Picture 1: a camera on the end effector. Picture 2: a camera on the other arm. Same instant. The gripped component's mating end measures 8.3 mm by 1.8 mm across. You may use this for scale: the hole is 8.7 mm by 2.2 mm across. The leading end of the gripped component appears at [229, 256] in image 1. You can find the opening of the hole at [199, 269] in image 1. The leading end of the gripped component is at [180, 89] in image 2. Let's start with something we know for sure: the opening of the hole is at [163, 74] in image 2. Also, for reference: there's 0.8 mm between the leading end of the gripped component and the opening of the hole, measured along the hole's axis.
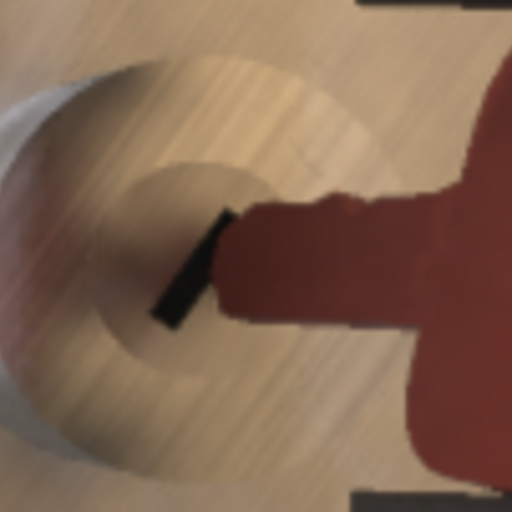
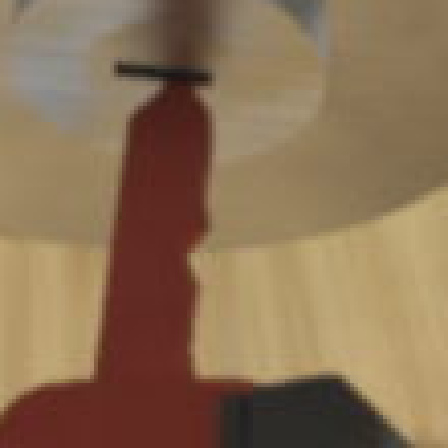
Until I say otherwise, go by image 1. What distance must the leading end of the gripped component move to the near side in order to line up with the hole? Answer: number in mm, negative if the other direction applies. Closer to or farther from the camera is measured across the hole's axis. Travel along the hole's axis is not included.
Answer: +2

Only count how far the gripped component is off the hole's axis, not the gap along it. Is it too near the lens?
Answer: No

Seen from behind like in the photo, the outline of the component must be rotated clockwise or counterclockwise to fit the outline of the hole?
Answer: clockwise

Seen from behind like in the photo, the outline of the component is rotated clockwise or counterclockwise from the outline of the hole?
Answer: counterclockwise

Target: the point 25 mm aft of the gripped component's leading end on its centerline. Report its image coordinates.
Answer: [457, 250]

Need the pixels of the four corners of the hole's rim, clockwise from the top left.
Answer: [224, 205], [252, 225], [175, 334], [146, 314]

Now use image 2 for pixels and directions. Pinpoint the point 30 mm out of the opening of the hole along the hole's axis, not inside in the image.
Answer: [122, 423]

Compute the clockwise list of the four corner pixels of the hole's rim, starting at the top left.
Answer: [115, 60], [213, 72], [211, 87], [114, 75]

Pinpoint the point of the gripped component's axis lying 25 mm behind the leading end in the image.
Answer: [149, 372]

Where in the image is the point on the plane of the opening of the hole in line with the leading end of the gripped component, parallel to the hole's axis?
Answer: [180, 81]

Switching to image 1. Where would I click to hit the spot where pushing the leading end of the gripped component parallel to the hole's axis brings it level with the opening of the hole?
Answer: [223, 256]
